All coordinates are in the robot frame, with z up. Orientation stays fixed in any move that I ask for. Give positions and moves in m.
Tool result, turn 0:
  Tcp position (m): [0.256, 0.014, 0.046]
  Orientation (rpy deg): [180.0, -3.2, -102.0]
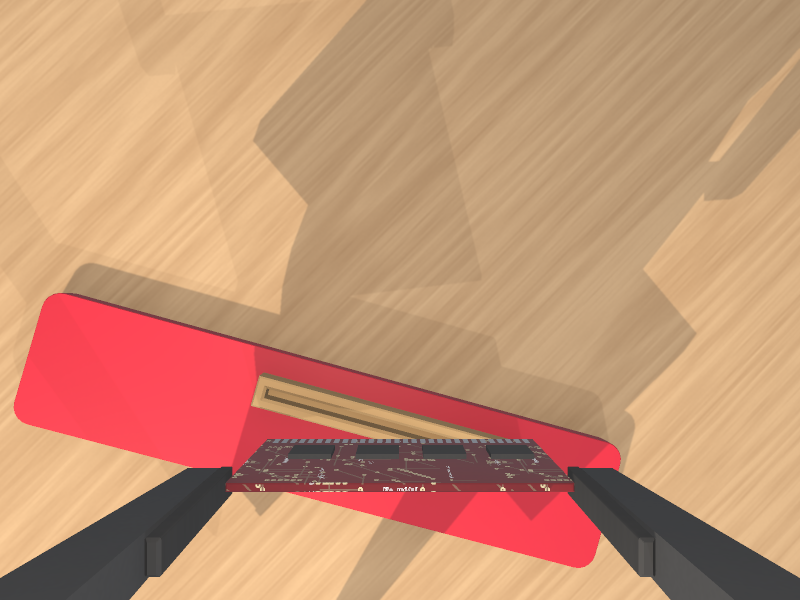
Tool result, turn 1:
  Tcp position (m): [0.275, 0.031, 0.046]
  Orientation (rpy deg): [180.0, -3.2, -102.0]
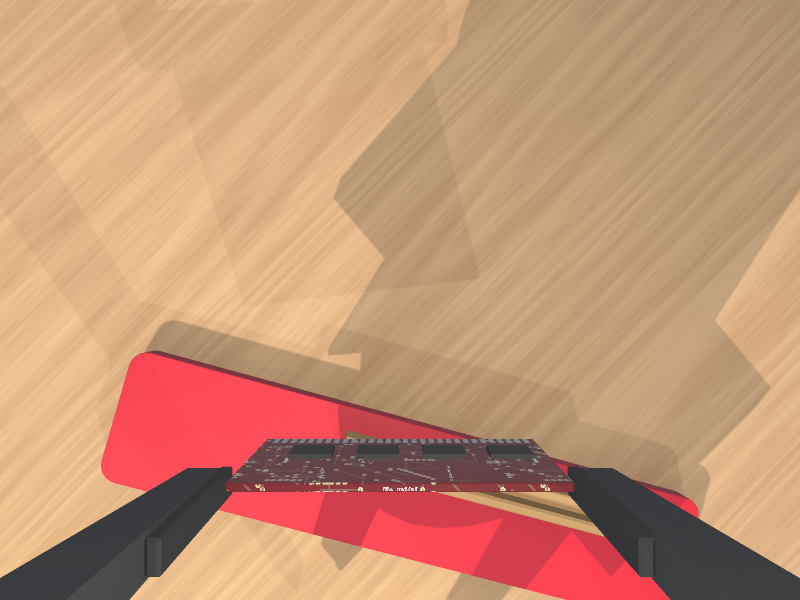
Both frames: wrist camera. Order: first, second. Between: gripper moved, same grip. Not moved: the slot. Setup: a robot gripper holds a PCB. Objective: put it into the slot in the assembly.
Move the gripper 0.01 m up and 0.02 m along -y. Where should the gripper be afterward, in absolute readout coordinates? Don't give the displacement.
[0.275, 0.011, 0.056]

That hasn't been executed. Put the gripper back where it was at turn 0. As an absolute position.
[0.256, 0.014, 0.046]
